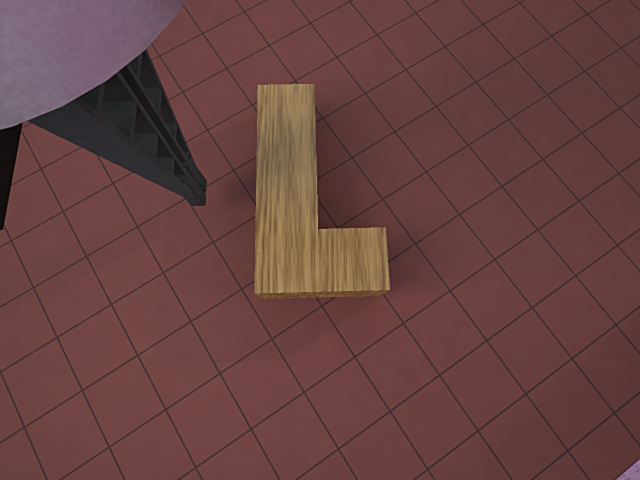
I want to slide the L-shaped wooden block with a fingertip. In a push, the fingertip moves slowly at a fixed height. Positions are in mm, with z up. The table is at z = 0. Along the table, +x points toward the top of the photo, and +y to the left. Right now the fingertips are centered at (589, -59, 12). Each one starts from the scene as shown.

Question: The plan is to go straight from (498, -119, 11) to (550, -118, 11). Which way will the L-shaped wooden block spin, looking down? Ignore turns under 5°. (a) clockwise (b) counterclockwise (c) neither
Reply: c

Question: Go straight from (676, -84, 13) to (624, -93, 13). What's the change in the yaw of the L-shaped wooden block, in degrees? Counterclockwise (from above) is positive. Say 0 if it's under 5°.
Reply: 0

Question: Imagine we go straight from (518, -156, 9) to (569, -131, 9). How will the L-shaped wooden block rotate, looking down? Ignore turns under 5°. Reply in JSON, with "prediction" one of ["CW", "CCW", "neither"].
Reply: {"prediction": "CCW"}

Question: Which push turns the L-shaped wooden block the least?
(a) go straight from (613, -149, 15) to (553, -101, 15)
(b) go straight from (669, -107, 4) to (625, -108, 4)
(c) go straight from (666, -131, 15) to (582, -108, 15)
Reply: (b)

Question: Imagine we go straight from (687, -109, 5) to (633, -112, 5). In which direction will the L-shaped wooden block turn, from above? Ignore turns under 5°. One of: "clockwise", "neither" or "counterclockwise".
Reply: neither

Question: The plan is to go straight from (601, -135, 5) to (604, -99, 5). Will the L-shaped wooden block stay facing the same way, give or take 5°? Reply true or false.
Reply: false
